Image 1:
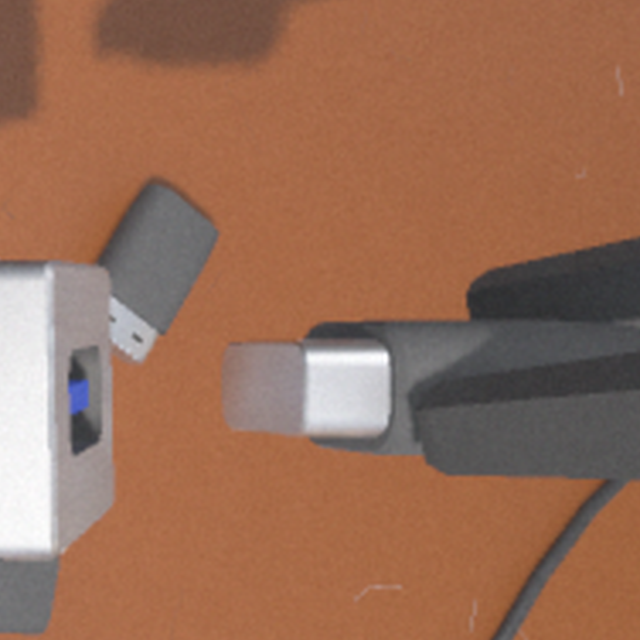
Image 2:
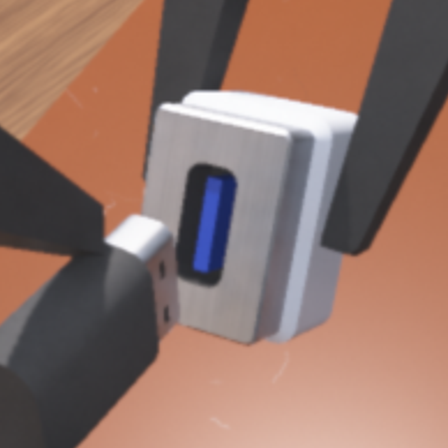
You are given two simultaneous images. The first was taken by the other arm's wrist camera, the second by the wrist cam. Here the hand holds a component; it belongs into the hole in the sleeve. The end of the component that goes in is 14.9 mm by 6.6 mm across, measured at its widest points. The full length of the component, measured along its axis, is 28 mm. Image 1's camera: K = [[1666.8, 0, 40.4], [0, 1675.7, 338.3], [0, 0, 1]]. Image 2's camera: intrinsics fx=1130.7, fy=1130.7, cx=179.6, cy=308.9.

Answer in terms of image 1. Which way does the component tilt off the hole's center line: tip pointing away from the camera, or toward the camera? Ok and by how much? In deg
27° toward
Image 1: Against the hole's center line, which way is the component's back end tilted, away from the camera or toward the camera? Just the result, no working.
Away
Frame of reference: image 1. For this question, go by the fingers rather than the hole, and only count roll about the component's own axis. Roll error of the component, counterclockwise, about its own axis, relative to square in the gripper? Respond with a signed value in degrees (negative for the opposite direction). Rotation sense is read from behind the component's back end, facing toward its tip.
-24
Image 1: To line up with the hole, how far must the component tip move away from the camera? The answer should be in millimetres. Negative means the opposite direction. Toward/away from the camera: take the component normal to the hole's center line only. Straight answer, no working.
-3.8
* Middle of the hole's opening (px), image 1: (86, 398)
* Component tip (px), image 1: (260, 387)
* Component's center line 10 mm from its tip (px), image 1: (385, 386)
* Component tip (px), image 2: (154, 269)
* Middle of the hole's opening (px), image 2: (204, 225)
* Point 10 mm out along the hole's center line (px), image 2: (165, 234)
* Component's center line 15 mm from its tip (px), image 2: (80, 345)
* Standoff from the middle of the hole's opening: 12.1 mm
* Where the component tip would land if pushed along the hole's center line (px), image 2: (202, 256)
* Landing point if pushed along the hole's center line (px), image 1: (94, 388)
